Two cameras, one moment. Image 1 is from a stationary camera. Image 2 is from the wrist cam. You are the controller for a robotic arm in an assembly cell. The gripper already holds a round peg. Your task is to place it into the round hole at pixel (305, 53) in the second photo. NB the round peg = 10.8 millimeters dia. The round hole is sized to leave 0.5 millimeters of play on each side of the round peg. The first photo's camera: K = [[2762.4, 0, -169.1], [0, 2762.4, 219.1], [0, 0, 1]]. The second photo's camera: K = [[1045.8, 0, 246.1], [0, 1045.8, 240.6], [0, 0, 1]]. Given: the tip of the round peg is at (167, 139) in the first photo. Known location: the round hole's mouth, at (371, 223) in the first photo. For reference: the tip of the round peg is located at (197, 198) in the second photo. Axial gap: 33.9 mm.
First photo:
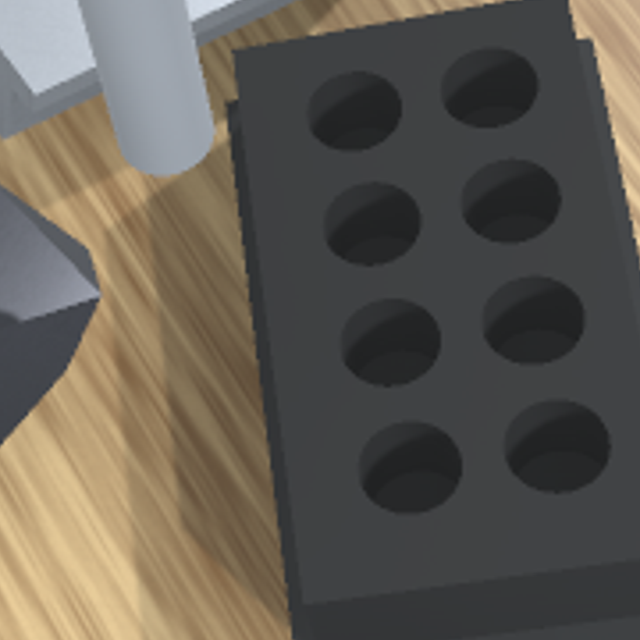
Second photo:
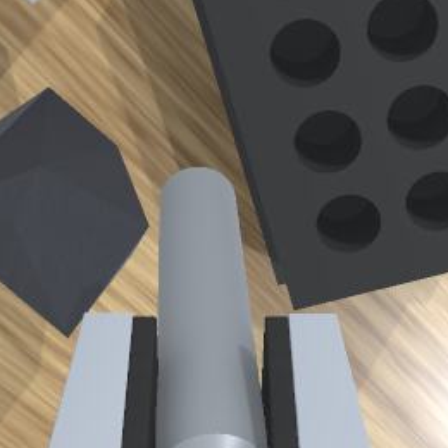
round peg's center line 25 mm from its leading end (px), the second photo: (202, 288)
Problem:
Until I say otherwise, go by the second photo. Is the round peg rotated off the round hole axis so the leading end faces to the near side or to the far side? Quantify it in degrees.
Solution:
1 degree to the near side
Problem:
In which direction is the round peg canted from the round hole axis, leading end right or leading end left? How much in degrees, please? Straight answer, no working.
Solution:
2 degrees left
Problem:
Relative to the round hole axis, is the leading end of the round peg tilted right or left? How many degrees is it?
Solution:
2 degrees left
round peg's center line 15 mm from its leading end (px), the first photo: (148, 66)
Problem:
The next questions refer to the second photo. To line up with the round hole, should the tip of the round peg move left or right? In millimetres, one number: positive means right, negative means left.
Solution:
18.6
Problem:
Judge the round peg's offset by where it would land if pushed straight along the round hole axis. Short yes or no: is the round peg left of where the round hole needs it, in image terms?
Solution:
Yes
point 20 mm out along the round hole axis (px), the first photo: (352, 135)
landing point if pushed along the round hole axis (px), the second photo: (200, 113)
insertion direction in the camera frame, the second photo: [-0.03, -0.47, 0.88]
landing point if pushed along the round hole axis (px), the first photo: (214, 287)
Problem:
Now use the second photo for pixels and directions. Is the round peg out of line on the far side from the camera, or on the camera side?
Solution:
On the far side from the camera, 8.6 mm.
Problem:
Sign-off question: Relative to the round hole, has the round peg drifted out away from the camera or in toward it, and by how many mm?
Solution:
Out away from the camera, 8.6 mm
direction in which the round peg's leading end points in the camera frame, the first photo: [0.23, 0.50, 0.84]
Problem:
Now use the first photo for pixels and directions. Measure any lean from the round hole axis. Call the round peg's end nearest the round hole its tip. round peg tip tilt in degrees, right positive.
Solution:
-2
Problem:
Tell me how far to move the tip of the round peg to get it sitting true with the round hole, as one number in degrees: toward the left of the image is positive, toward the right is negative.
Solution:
-2°
